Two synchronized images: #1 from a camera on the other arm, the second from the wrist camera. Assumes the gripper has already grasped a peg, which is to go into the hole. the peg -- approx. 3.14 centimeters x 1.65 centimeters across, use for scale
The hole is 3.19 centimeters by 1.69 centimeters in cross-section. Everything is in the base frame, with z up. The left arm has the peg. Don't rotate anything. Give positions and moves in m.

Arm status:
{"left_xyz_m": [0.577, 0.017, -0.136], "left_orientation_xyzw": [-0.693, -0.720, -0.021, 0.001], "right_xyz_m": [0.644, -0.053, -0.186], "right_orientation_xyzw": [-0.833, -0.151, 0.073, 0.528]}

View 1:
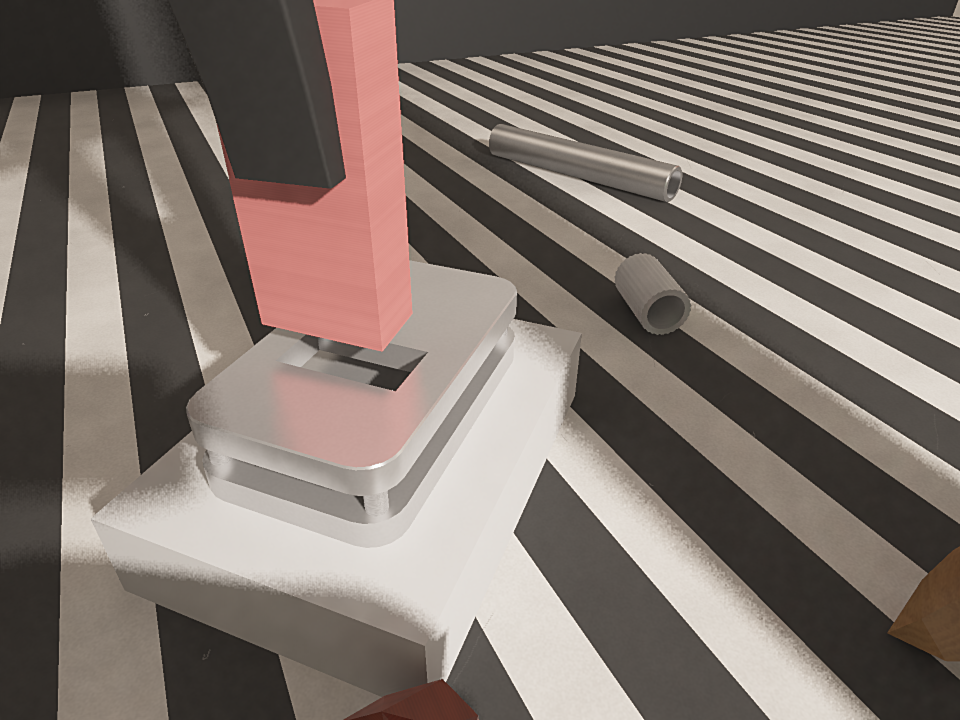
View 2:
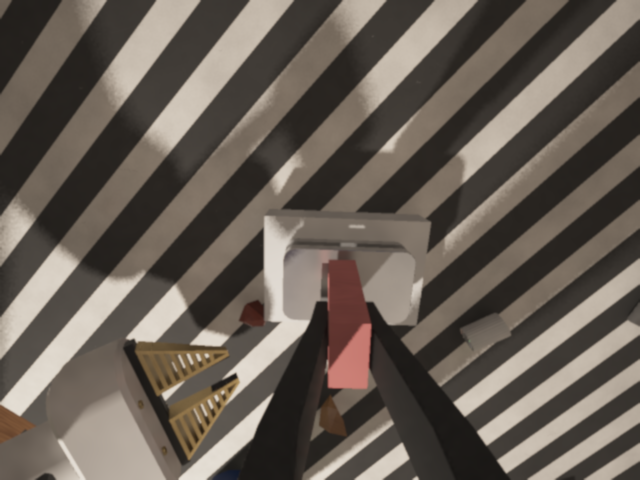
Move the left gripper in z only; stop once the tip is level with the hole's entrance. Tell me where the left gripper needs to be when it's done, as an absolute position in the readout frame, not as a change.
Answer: [0.577, 0.017, -0.143]
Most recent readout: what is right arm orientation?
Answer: [-0.833, -0.151, 0.073, 0.528]
